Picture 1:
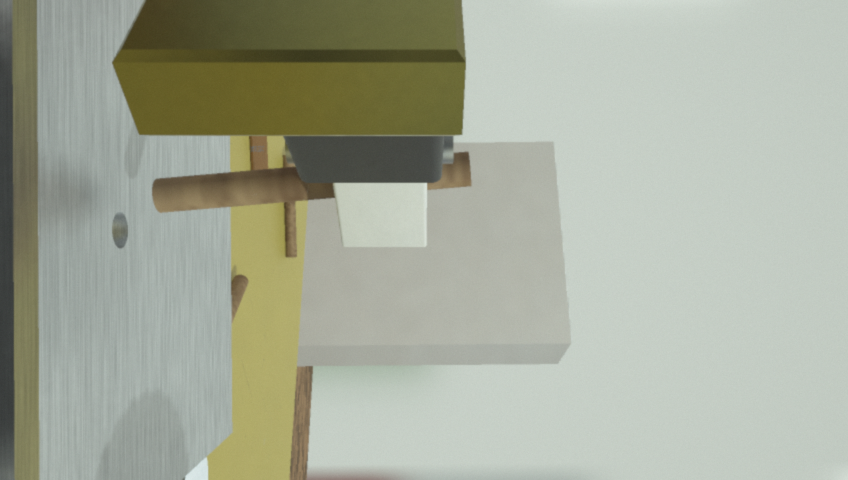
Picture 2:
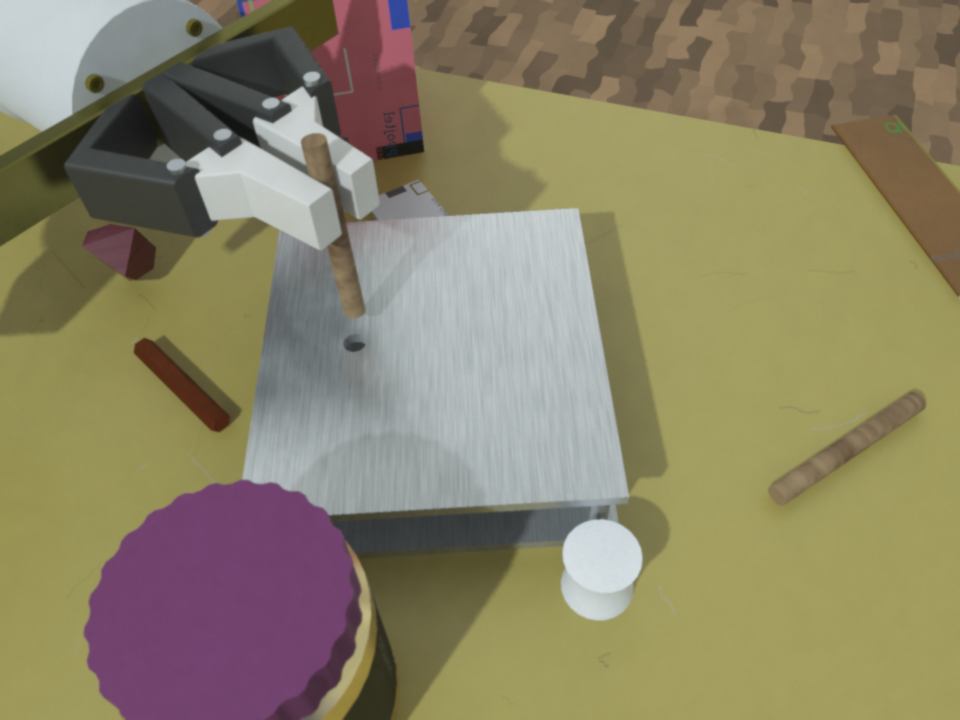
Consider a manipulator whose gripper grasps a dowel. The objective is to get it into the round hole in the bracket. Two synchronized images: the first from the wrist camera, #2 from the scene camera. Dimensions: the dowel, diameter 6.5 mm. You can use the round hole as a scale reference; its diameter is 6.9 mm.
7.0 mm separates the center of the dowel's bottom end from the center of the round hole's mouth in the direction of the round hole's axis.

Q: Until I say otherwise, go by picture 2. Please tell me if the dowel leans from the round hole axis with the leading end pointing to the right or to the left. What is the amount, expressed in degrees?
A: 0 degrees
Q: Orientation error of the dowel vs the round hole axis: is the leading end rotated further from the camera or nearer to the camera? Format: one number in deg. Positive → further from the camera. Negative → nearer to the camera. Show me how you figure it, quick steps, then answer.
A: If it were straight, the dowel would be seen about 43° from end-on
It's seen about 47° from end-on
Its rear end leans 47 - 43 = 4° further from the camera, so its leading end points nearer to the camera
Answer: -4
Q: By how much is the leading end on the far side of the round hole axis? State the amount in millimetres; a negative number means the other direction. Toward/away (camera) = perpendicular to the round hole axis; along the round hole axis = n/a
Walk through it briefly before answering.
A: Picture 2: leading end at (354, 311), round hole at (354, 342)
Picture 1: leading end at (159, 195), round hole at (120, 230)
Let g be the gap along the axis, d the offset away from picture 2's camera, and s the offset to the right in picture 2
s ≈ 2.3 mm
In picture 2 it looks 9.2 mm out along the axis: 0.65 g + 0.76 d - 0.01 s = 9.2
In picture 1 it looks 6.9 mm out along the axis: 0.92 g - 0.08 d + 0.39 s = 6.9
Solving: g = 7.1 mm, d = 6.1 mm
Answer: 6.1
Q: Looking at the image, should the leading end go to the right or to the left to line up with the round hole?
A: Left
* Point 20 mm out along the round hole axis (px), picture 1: (226, 228)
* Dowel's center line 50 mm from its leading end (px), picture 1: (423, 172)
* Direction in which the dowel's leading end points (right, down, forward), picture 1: [-1.00, 0.08, 0.03]
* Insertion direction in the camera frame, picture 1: [-1.00, 0.01, 0.01]
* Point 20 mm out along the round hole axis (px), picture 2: (343, 297)
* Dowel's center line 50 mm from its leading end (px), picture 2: (320, 170)
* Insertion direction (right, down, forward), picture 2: [0.04, 0.62, 0.79]
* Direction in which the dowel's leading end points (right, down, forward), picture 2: [0.06, 0.67, 0.74]
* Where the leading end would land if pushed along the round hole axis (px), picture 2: (358, 326)
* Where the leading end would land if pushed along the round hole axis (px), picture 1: (122, 196)
